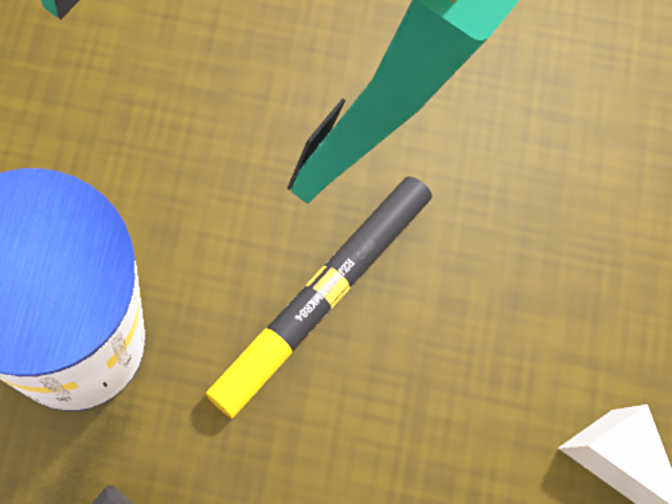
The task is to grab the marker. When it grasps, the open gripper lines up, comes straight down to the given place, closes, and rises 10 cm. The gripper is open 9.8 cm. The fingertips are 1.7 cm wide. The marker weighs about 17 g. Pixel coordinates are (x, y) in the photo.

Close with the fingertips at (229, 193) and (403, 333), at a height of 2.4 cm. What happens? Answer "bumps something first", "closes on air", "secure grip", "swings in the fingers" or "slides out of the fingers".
closes on air
